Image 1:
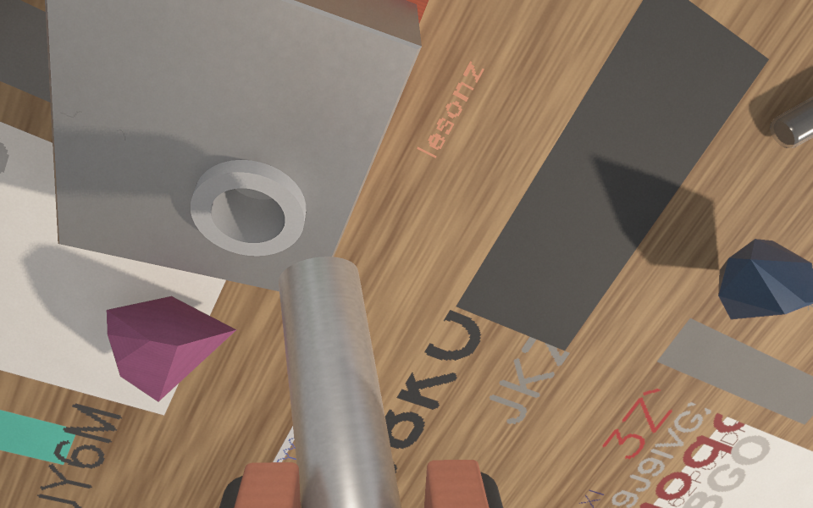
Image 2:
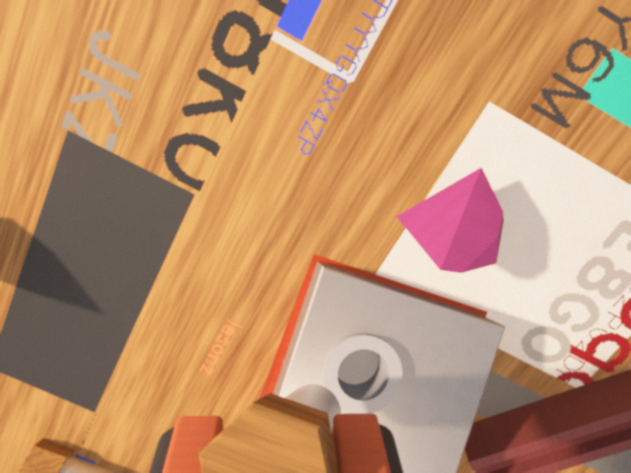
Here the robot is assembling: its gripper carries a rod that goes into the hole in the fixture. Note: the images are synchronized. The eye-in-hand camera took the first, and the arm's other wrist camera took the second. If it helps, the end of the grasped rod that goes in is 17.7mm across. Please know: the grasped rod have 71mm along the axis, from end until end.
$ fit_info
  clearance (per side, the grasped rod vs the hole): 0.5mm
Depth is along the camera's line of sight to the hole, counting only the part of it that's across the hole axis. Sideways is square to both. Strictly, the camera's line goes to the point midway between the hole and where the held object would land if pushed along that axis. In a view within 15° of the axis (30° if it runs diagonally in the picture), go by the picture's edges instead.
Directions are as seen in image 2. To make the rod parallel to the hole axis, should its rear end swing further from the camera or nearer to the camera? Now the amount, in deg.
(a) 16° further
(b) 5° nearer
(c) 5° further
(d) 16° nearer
a

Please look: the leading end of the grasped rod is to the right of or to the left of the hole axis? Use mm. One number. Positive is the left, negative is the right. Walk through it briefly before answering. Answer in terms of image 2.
Leading end at [312, 414], hole at [363, 375]
Gap along the axis ≈ 24.5 mm
Pushed straight in, it lands at [307, 387]
Its miss has a component of 56.8 px to the left
Scale that way ≈ 2.83 px/mm
Offset = 56.8 / 2.83 = 20.1 mm
Answer: 20.1

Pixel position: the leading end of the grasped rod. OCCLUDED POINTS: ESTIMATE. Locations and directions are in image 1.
[319, 277]

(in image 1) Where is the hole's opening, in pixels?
[248, 216]

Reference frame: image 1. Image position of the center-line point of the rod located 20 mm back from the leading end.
[331, 362]

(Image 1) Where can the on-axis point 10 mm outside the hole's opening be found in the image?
[241, 244]

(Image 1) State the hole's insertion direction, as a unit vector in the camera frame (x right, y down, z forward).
[-0.03, -0.71, 0.71]

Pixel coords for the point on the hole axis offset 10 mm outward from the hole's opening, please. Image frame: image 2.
[368, 384]

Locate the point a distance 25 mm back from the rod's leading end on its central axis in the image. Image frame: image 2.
[301, 428]

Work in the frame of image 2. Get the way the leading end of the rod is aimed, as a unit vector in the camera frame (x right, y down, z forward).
[0.10, 0.20, 0.97]

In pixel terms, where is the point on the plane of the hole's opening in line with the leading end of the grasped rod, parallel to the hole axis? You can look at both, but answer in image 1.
[326, 206]
